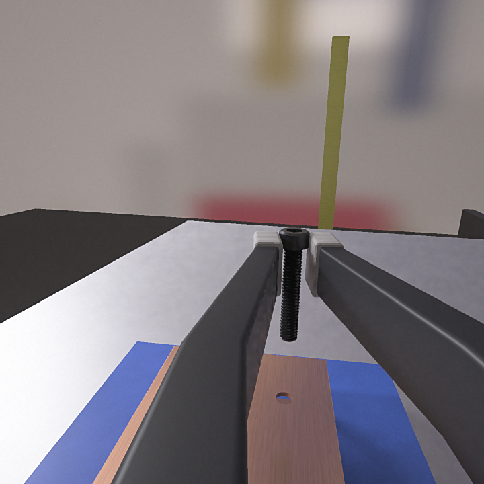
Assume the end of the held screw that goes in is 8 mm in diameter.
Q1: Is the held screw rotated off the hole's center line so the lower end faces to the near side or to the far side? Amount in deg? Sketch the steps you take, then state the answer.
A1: If it were straight, the held screw would be seen about 59° from end-on
It's seen about 59° from end-on
Its upper end leans 59 - 59 = 0°
Final answer: 0°

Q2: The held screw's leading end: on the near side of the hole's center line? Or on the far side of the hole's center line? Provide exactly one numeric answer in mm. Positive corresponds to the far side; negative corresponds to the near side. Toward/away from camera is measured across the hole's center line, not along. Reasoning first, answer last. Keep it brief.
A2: Lower end at (288, 337), hole at (284, 398)
Gap along the axis ≈ 34.3 mm
Pushed straight in, it lands at (284, 401)
Its miss has a component of 3.6 px to the near side
Scale that way ≈ 1.48 px/mm
Offset = 3.6 / 1.48 = 2.4 mm
Final answer: -2.4
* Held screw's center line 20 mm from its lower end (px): (290, 296)
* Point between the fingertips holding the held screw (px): (291, 256)
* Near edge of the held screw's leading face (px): (288, 342)
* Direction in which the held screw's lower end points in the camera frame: [-0.01, 0.96, 0.27]
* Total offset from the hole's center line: 2.5 mm
